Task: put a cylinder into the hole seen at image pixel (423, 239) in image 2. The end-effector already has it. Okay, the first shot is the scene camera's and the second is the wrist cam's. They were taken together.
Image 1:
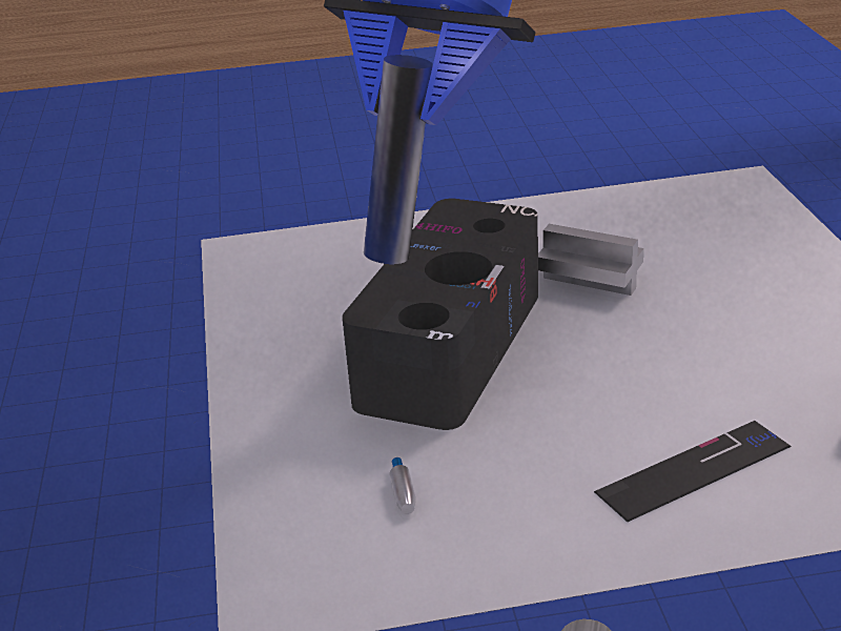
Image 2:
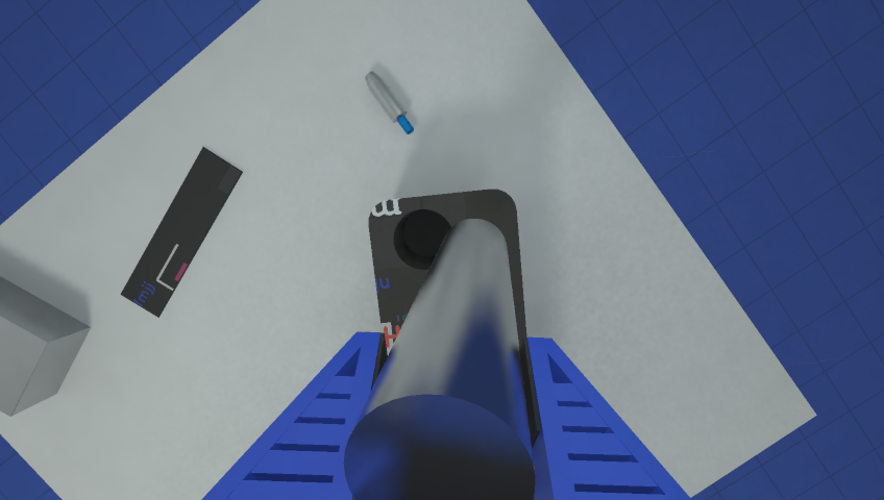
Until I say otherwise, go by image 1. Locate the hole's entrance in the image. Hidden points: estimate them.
(423, 315)
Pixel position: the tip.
(386, 254)
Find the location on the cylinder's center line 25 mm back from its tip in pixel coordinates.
(391, 212)
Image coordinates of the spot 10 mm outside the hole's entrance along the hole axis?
(422, 300)
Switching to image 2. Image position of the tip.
(474, 250)
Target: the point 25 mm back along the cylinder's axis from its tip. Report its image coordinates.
(470, 271)
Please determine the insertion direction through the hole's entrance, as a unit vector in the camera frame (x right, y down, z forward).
[0.01, -0.12, 0.99]
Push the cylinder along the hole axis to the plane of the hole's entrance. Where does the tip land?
(469, 241)
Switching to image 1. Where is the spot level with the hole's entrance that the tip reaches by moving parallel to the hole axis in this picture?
(390, 307)
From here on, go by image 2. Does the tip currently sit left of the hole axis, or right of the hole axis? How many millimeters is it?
21.5 mm right
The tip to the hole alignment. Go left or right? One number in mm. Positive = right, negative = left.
-21.5
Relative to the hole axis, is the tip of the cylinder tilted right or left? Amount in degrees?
6 degrees right
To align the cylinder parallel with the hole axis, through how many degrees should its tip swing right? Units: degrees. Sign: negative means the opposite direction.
-6
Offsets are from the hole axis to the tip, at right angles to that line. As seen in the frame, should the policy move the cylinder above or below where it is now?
Above
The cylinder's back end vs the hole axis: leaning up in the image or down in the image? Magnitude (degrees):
9 degrees down
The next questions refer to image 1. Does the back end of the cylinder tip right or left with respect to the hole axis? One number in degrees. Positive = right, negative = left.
10
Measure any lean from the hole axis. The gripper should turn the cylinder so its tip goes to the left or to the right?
So the tip goes to the right.
